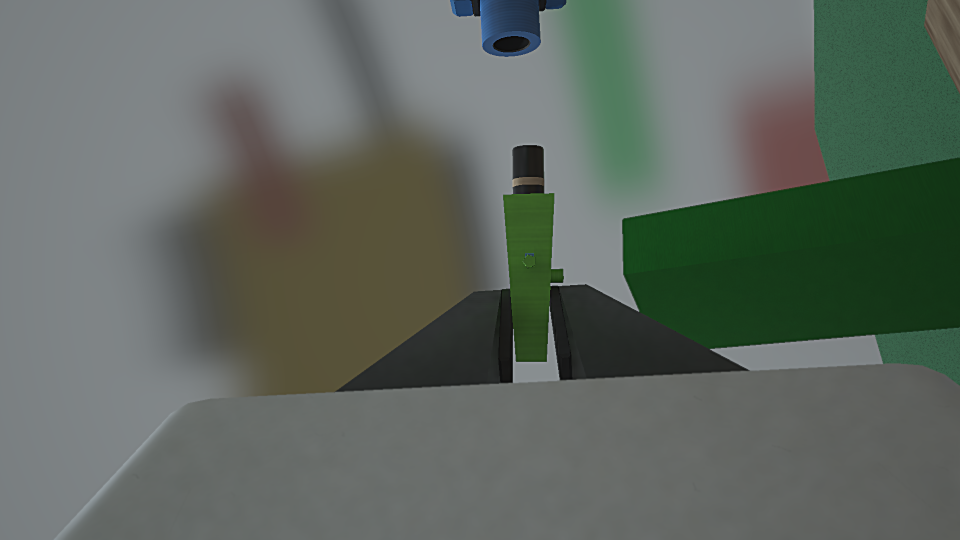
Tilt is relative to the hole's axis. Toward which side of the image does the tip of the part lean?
Right
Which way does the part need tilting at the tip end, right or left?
Left
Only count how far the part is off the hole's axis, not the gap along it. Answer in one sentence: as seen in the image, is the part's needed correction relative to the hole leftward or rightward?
Its needed correction is leftward.
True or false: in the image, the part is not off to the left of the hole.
True
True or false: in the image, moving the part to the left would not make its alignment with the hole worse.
True
